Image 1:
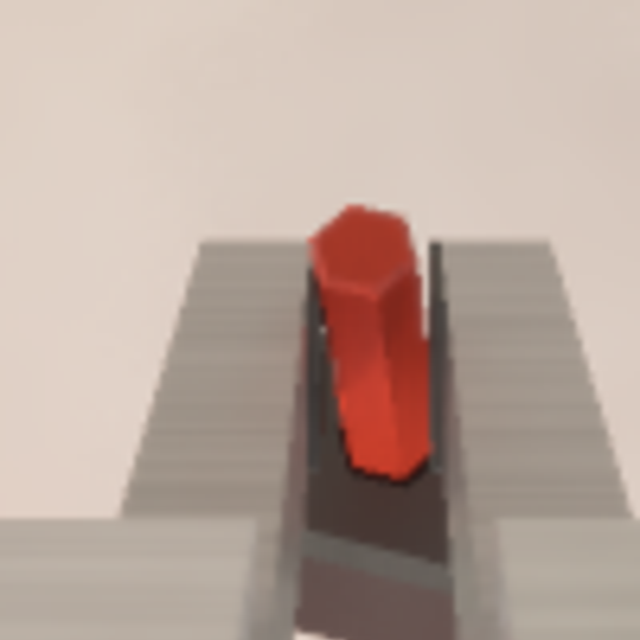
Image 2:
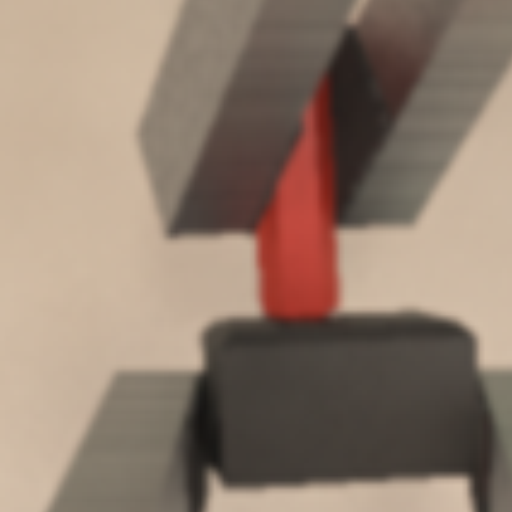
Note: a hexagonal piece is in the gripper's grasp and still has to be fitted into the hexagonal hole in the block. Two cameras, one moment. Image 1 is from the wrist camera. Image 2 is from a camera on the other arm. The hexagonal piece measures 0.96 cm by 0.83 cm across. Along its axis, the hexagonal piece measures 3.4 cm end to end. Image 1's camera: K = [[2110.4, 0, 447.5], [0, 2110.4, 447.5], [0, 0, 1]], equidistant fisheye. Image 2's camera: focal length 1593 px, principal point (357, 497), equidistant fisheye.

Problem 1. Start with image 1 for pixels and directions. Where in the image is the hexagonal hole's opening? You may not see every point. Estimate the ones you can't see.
(391, 441)
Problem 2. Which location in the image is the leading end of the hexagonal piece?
(390, 437)
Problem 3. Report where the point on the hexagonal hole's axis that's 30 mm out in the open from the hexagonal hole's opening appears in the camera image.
(398, 245)
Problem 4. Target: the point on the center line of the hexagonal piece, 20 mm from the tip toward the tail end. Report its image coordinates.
(375, 332)
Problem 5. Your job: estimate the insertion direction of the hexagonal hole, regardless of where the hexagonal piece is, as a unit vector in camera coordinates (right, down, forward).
[-0.04, 0.55, 0.83]
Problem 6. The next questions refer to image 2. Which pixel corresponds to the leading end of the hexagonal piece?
(301, 313)
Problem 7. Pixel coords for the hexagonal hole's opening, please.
(302, 319)
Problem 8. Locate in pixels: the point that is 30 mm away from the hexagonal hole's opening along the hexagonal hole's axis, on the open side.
(293, 62)
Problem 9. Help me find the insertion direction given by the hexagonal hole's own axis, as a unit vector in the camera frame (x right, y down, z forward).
[0.03, 0.98, 0.17]
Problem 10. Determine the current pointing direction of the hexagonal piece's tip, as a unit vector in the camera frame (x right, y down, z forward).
[0.06, 0.95, 0.30]
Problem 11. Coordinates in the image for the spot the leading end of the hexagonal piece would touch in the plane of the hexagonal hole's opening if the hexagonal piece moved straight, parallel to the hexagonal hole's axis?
(301, 319)
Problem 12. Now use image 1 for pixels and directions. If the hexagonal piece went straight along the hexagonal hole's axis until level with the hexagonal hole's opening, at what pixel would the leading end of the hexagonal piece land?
(390, 441)
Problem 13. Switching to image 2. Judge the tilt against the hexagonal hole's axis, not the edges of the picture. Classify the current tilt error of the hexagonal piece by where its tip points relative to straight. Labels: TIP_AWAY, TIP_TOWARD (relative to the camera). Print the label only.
TIP_AWAY
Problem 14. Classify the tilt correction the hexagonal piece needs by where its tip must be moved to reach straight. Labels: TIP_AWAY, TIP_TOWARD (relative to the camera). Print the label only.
TIP_TOWARD
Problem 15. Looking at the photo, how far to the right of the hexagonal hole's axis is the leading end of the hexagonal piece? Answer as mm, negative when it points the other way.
0
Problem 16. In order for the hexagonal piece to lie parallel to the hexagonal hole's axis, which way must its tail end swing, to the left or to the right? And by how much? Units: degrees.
2 deg right
